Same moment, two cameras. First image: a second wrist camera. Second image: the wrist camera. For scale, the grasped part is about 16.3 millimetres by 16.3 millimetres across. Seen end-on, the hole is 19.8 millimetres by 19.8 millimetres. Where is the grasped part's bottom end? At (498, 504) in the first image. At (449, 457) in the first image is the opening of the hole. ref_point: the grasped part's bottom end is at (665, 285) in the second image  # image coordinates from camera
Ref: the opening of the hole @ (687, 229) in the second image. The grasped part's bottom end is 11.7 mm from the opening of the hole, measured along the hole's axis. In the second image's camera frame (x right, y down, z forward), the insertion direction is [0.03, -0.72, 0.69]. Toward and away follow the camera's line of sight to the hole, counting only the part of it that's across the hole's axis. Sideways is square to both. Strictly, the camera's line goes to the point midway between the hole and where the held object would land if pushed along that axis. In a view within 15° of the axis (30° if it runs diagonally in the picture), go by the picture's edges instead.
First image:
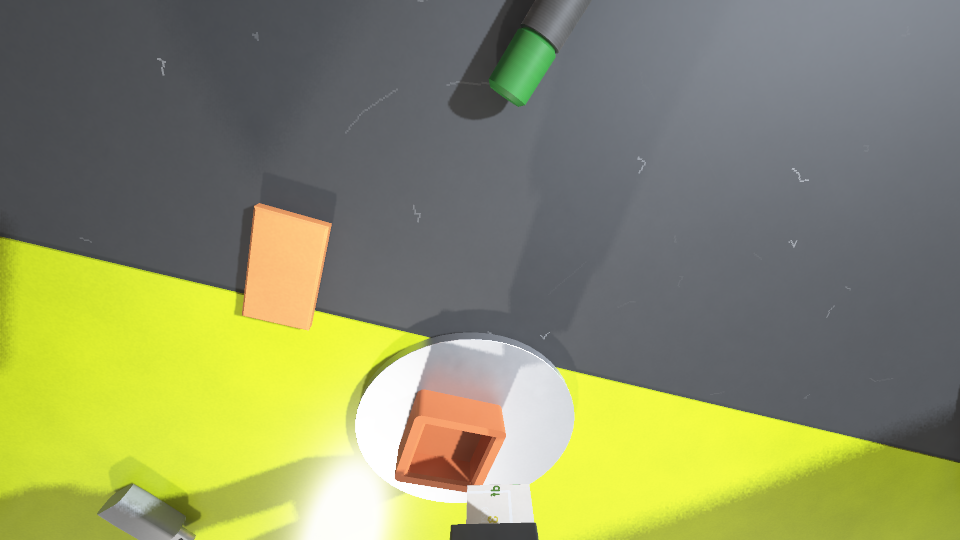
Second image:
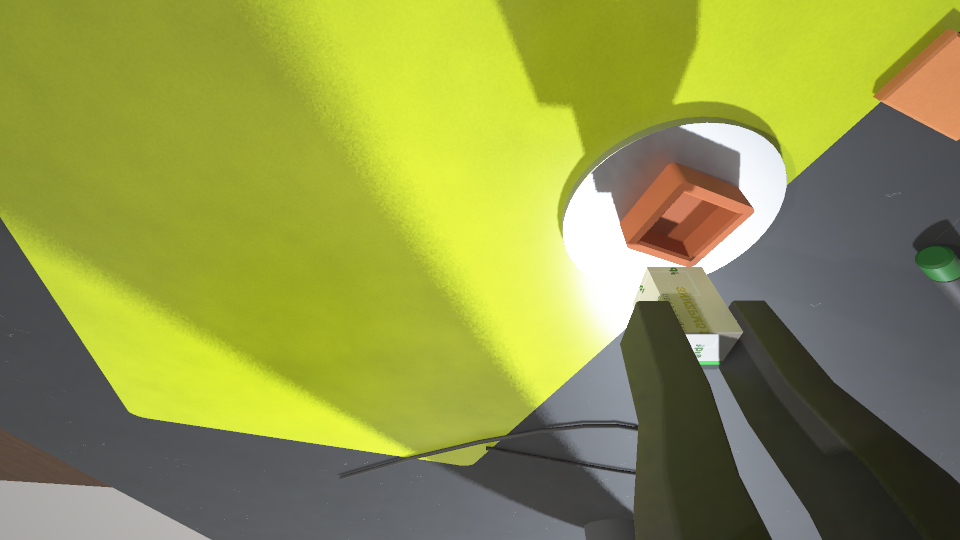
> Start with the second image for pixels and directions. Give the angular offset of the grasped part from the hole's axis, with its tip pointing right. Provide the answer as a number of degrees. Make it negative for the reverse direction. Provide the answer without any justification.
-4
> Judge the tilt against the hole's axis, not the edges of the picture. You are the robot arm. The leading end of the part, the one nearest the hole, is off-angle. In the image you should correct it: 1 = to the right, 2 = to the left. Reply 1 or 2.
1
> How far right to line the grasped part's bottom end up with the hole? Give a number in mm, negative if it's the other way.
+12.2
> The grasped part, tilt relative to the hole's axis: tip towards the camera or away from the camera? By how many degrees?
Away, 2 degrees
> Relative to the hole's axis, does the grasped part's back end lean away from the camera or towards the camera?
Towards
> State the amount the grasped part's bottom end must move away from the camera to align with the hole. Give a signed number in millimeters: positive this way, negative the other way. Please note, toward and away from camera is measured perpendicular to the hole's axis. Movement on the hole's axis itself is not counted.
-7.5
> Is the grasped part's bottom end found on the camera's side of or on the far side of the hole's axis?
Far side
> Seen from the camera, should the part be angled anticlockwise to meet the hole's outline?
No
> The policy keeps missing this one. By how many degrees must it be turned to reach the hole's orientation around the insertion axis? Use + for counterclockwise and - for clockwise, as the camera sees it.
-21°
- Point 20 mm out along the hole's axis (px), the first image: (449, 526)
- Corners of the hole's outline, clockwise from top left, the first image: (425, 426), (492, 439), (471, 485), (407, 474)
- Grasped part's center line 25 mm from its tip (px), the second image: (698, 352)
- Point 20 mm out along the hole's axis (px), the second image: (712, 277)
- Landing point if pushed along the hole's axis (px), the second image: (654, 259)
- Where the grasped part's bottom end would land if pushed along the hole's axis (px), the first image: (494, 467)
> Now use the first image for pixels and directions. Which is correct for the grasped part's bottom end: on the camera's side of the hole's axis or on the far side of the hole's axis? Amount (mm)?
Far side, 5.9 mm
